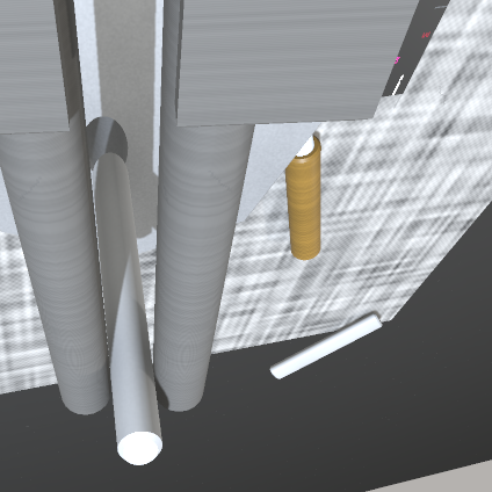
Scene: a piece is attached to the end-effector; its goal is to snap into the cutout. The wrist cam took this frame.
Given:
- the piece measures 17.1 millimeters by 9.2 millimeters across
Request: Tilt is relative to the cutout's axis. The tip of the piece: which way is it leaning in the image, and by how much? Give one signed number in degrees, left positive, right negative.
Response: 4°
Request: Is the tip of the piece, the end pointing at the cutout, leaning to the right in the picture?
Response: No
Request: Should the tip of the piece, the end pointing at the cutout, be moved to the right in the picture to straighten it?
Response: Yes
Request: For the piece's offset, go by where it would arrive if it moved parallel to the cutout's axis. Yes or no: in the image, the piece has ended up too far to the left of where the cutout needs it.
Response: No
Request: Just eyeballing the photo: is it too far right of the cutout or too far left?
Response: It's too far right.
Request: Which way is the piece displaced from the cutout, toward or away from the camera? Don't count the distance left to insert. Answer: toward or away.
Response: away
